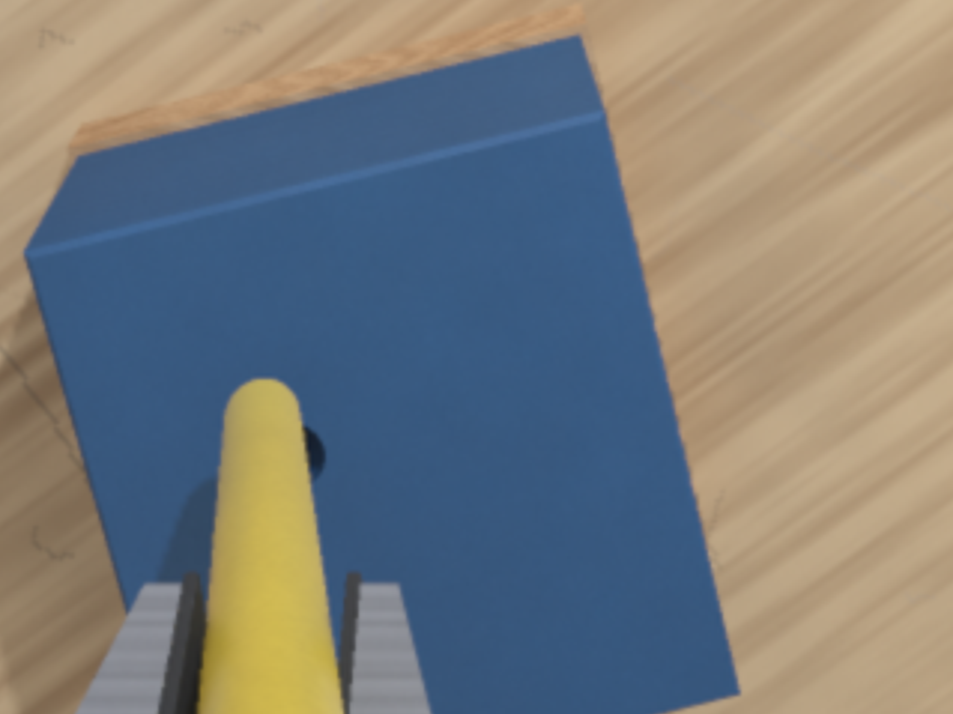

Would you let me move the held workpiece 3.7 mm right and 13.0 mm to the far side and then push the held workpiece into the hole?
No. Tilt the held workpiece's rear end 2.6° left and 18.9° to the far side, pivoting on its tip. Then make that move, and push it straight in.
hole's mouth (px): (288, 457)
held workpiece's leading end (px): (262, 418)
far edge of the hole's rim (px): (282, 491)
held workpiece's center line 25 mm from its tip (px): (263, 468)
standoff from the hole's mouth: 15.6 mm
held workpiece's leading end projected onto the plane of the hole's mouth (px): (274, 350)
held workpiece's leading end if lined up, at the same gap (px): (277, 533)
